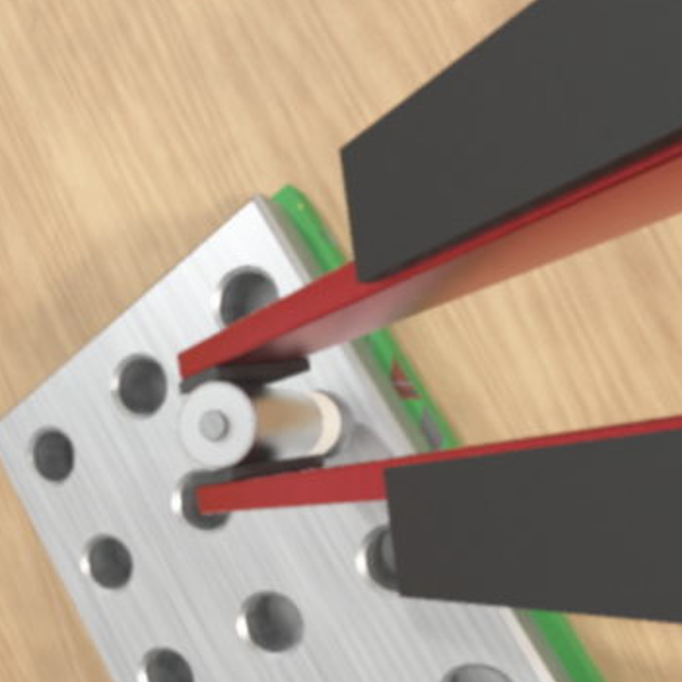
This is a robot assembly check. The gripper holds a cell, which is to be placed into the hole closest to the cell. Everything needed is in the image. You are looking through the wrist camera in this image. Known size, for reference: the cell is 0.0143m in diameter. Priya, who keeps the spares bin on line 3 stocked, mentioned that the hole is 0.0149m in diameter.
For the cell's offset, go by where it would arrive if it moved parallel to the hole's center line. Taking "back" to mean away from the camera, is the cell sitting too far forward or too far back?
too far forward

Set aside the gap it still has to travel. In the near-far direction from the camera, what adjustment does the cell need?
Move it farther from the camera.

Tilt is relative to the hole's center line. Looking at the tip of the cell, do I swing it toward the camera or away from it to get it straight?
Toward

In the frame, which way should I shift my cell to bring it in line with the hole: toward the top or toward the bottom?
bottom

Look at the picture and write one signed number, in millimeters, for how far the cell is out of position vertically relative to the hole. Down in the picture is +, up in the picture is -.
-1 mm

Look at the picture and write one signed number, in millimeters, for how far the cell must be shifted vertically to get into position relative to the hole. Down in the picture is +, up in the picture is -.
+1 mm
